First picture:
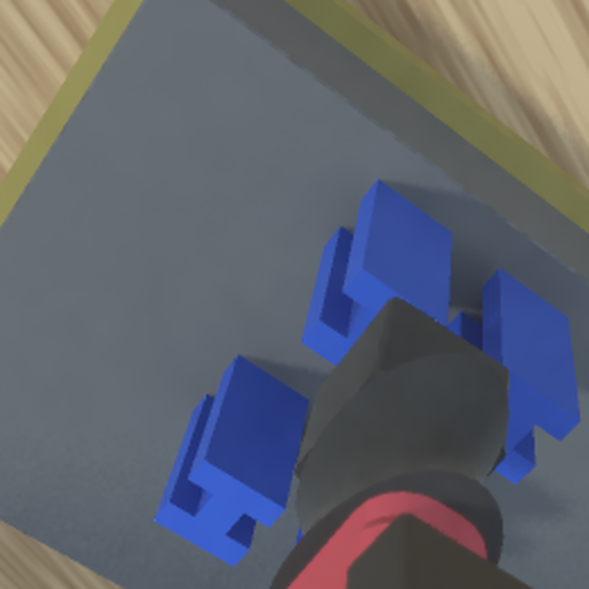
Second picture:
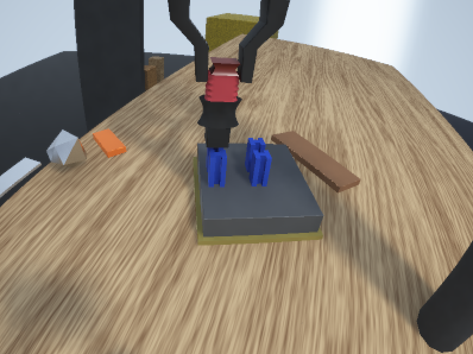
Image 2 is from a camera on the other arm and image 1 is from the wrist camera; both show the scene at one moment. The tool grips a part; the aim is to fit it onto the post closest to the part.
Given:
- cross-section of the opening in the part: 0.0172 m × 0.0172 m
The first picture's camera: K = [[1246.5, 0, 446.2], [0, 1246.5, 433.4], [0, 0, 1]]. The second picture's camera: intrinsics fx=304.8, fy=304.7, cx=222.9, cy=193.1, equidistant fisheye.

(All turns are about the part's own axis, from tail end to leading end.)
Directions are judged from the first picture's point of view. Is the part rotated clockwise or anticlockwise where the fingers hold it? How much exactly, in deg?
Anticlockwise, 2°
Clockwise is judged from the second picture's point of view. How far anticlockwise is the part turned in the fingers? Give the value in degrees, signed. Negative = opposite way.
2
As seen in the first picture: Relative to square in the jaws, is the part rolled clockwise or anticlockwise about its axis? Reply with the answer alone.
Anticlockwise
